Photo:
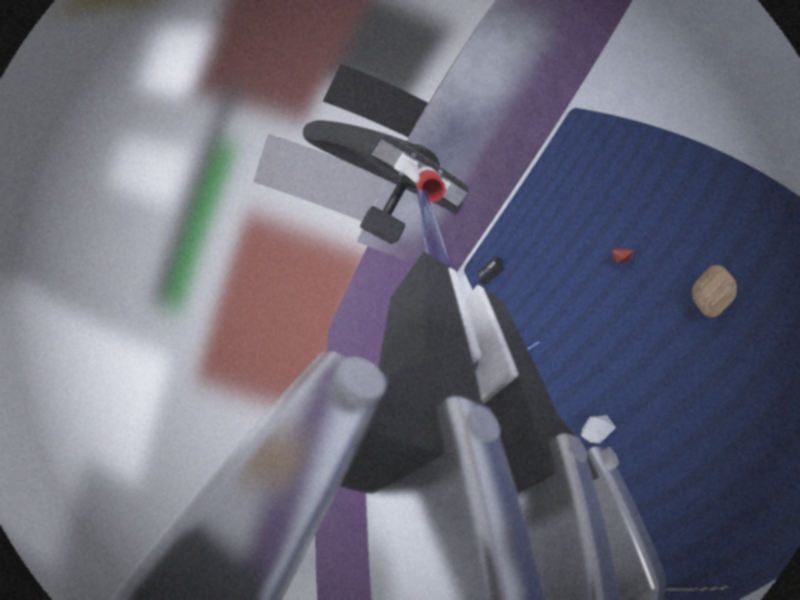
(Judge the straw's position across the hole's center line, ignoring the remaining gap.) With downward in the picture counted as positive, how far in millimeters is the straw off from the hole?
+1.4 mm
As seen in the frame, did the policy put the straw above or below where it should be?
Below
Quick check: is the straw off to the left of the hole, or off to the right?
It's off to the left.
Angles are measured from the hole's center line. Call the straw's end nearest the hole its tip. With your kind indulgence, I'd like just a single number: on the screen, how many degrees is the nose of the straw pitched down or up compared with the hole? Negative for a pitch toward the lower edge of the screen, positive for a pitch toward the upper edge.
-2°
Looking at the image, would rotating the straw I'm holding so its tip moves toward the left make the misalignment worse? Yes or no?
No
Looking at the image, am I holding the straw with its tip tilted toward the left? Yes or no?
No
